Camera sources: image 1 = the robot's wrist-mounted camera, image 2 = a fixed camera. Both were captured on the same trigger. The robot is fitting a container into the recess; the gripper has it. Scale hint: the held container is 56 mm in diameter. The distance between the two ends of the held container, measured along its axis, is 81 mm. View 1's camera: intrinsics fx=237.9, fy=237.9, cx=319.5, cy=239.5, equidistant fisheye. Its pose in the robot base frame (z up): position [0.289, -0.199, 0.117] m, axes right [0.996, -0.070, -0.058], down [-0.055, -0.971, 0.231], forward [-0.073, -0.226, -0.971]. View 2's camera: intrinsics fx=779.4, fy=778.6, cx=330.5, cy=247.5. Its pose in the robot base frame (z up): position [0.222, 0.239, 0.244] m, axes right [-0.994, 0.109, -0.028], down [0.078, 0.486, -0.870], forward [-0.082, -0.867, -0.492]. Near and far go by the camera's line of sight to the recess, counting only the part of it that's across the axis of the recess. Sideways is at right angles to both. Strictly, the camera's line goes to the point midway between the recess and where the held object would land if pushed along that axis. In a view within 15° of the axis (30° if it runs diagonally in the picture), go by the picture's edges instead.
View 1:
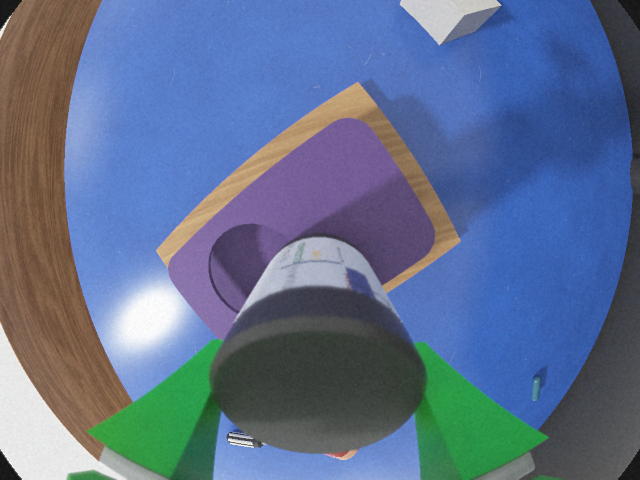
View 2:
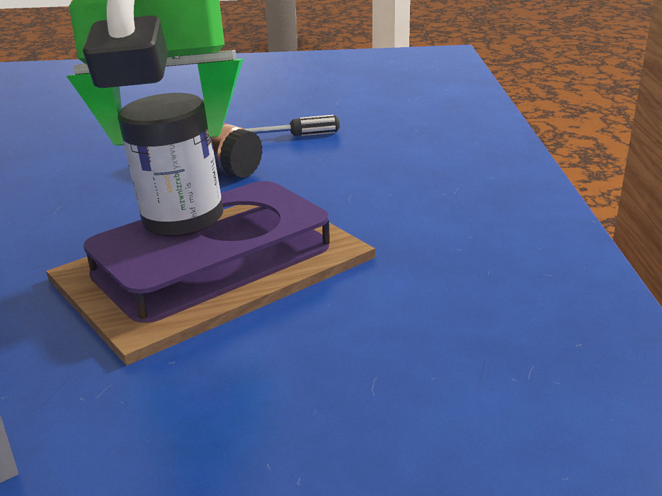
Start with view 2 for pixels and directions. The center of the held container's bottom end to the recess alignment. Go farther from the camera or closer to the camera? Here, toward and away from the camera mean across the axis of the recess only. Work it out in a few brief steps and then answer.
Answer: View 2: leading end at [183, 218], recess at [237, 220]
View 1: leading end at [319, 283], recess at [254, 276]
Let g be the gap along the axis, d the offset away from view 2's camera, and s the offset to the right in view 2
s ≈ -36.4 mm
In view 2 it looks 4.9 mm out along the axis: 0.89 g + 0.45 d + 0.02 s = 4.9
In view 1 it looks 28.9 mm across the axis (right is positive): 0.77 d - 0.64 s = 28.9
Solving: g = 2.6 mm, d = 7.3 mm
Answer: Closer
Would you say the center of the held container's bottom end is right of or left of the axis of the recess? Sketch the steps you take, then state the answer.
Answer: Leading end at [183, 218], recess at [237, 220]
Gap along the axis ≈ 2.5 mm
Pushed straight in, it lands at [183, 221]
Its miss has a component of 53.1 px left
Scale that way ≈ 1.46 px/mm
Offset = 53.1 / 1.46 = 36.4 mm
Answer: Left
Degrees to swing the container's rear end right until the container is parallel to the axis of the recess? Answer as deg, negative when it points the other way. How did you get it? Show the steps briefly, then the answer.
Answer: Leading end at [183, 218]
50 mm back along its center line: [170, 151]
If it were straight, that would be at [174, 150]
The difference has a component of 4.3 px left
At about 1.54 px/mm, that's 4.3 / 1.54 = 2.8 mm
Its rear end leans asin(2.8 / 50) = 3° that way, so its leading end points right
Answer: 3
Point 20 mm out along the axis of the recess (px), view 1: [241, 290]
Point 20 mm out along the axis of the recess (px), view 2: [234, 193]
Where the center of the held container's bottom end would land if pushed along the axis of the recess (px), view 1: [319, 281]
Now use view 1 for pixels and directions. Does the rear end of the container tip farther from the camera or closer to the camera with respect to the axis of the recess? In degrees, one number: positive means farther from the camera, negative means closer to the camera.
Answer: -2
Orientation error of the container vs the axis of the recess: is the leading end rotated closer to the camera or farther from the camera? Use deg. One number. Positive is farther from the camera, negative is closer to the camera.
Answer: 2
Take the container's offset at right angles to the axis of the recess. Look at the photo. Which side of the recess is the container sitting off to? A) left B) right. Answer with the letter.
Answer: B
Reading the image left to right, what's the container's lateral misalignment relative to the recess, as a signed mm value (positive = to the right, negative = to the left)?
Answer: +33.8 mm
